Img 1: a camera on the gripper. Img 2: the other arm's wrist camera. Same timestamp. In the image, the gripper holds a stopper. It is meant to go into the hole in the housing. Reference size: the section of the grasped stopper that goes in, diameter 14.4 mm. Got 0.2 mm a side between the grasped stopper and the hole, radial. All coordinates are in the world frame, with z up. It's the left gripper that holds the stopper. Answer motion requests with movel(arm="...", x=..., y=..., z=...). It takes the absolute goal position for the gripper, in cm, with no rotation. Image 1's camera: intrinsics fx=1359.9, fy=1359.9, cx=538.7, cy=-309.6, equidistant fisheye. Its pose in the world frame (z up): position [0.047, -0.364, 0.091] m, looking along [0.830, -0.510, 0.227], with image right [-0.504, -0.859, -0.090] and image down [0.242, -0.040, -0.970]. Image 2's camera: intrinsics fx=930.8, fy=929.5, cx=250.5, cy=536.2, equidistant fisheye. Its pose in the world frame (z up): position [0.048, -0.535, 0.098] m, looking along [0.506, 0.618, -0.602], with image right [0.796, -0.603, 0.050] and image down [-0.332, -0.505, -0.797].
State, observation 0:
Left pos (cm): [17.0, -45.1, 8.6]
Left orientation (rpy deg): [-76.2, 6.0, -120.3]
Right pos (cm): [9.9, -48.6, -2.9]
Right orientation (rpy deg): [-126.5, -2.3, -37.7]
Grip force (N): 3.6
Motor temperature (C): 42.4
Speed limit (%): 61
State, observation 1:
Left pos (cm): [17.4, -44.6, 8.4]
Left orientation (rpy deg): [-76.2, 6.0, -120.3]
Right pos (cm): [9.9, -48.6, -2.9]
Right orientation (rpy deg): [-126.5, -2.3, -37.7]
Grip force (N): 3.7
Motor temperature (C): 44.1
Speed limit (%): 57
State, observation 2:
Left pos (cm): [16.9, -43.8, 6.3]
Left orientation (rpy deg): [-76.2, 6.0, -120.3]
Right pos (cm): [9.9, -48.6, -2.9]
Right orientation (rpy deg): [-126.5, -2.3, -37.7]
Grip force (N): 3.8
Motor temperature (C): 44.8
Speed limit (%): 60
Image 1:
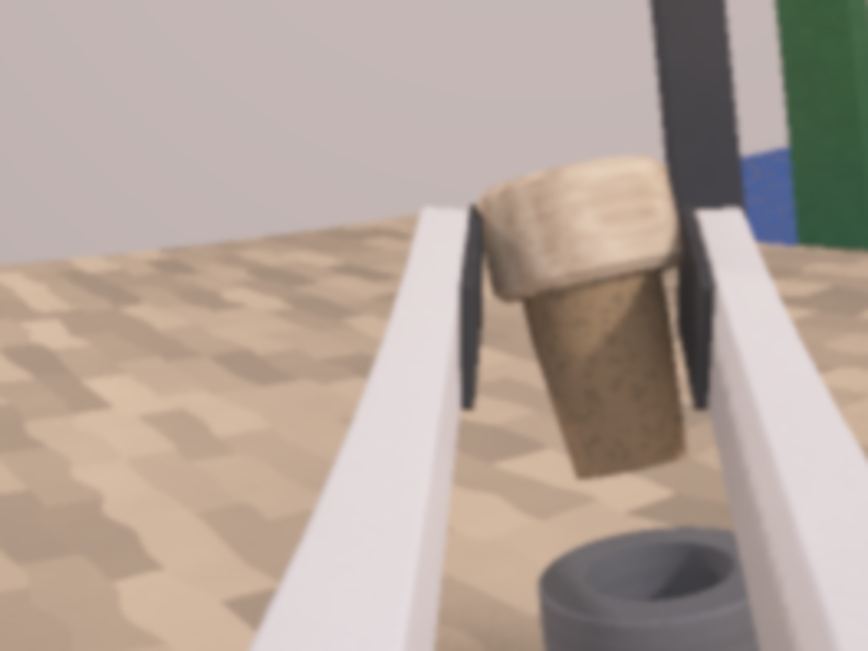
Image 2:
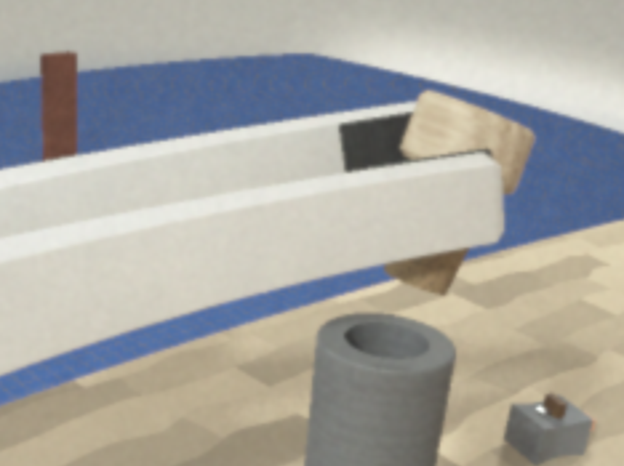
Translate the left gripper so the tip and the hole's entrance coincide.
movel(arm="left", x=16.5, y=-43.7, z=5.3)
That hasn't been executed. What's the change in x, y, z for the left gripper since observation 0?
[-0.1, 1.3, -2.3]
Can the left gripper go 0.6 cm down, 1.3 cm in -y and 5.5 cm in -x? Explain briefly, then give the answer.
Now at [16.9, -43.8, 6.3]
Move by [-5.5, -1.3, -0.6]
x: 16.9 - 5.5 = 11.4
y: -43.8 - 1.3 = -45.1
z: 6.3 - 0.6 = 5.7
So: movel(arm="left", x=11.4, y=-45.1, z=5.7)
